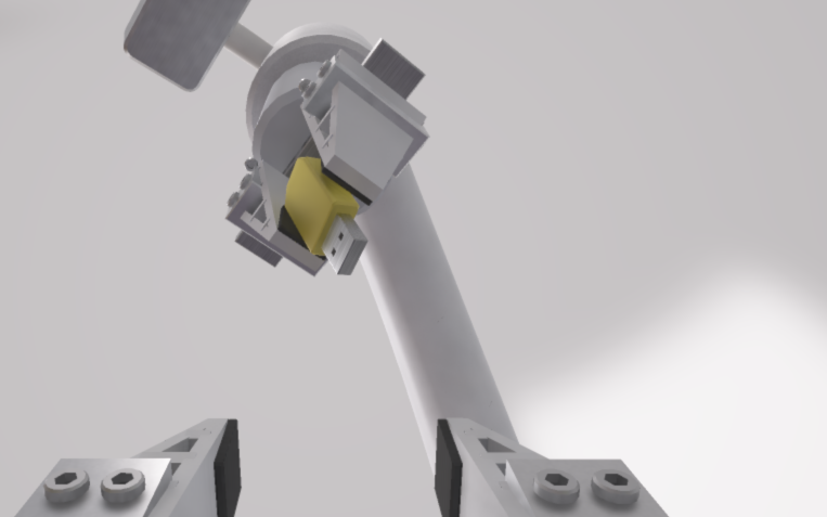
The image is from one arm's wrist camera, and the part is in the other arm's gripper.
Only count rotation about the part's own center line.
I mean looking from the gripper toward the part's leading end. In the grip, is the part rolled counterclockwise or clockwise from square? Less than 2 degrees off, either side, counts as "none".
clockwise
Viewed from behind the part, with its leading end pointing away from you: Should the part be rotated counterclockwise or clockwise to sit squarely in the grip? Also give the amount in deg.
16.8 degrees counterclockwise
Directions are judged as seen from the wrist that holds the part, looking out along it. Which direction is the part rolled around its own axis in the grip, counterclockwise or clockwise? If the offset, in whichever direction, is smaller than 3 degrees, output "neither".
clockwise
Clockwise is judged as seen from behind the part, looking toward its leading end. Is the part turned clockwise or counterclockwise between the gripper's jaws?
clockwise
